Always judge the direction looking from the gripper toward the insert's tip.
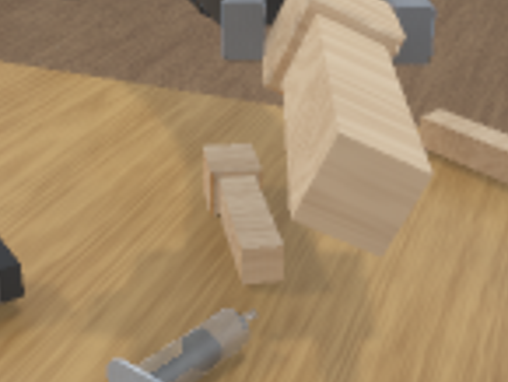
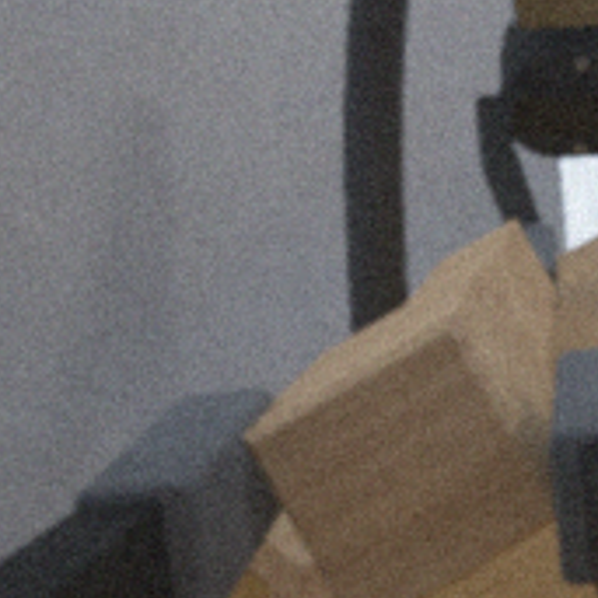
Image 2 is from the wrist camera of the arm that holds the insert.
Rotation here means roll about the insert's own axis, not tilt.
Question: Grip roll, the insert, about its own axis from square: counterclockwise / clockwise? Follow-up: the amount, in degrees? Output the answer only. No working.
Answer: Counterclockwise, 24.5 degrees

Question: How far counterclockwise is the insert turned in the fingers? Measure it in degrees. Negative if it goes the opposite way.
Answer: 24.5

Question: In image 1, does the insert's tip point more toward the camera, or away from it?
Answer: Toward
